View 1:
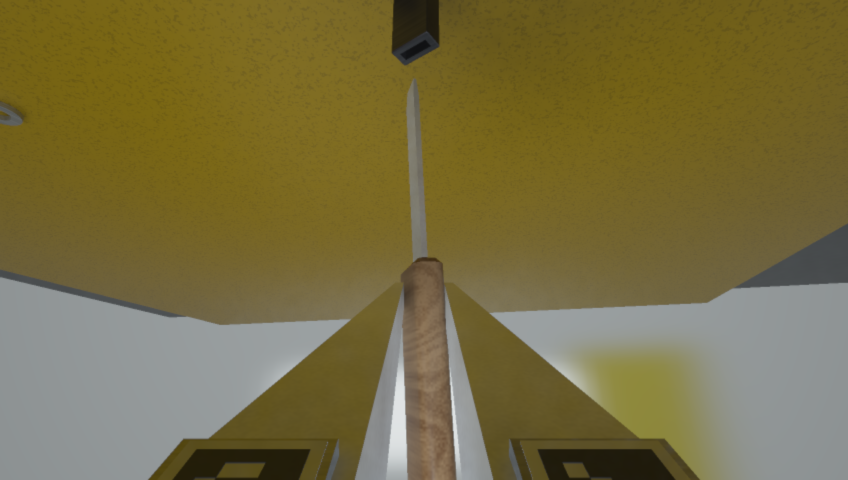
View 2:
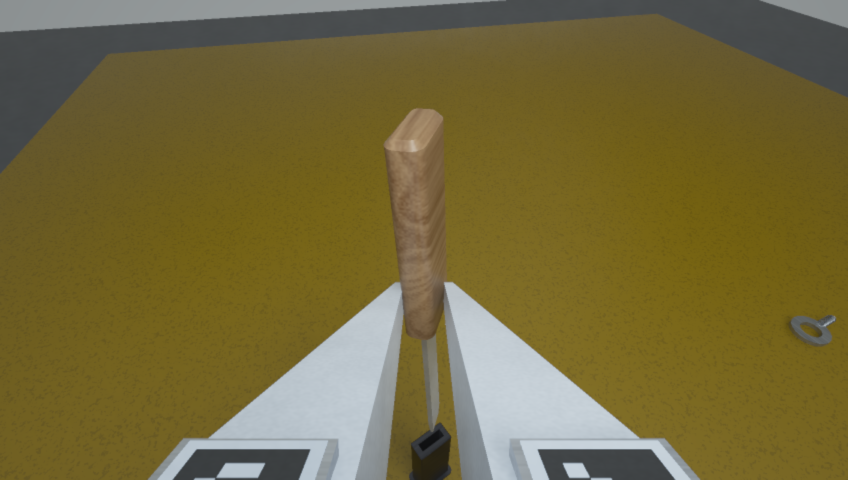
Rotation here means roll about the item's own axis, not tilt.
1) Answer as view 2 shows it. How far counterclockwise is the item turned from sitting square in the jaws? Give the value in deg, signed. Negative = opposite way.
-16.5
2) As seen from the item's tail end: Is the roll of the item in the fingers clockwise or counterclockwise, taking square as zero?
Clockwise
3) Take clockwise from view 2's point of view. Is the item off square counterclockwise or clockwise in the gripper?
Clockwise
